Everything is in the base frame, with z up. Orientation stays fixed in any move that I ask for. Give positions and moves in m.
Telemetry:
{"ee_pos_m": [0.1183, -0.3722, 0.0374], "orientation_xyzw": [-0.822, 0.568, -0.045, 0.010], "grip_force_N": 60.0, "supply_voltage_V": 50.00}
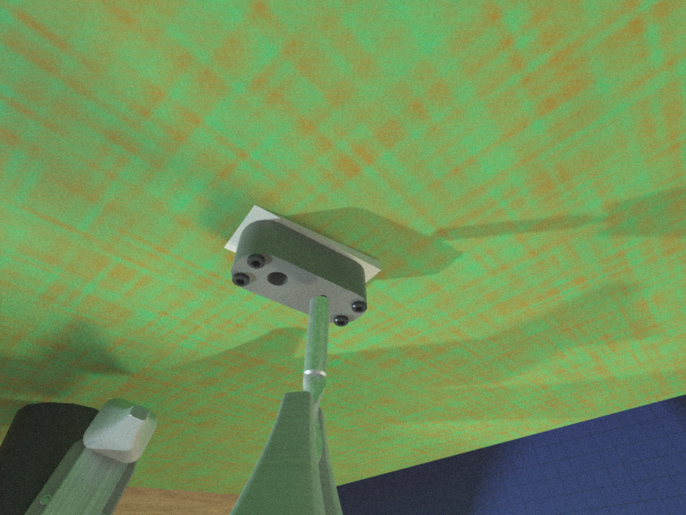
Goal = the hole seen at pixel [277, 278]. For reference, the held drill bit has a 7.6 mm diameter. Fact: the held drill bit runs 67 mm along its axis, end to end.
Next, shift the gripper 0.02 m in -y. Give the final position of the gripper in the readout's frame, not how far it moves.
[0.1183, -0.3922, 0.0374]
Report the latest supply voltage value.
50.00 V
